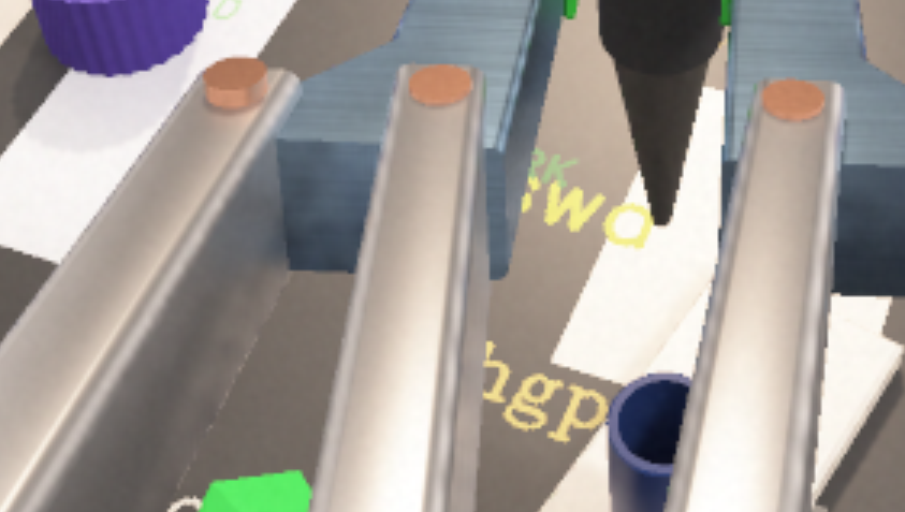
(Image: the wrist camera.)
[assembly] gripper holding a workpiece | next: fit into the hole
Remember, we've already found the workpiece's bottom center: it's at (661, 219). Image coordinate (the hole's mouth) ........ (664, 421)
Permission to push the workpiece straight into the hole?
Yes. It's lined up and straight, so slide it straight in.
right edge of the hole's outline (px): (712, 421)
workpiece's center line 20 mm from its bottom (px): (661, 111)
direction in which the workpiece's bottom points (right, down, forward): [-0.01, 0.74, 0.67]
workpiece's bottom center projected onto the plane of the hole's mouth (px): (663, 420)
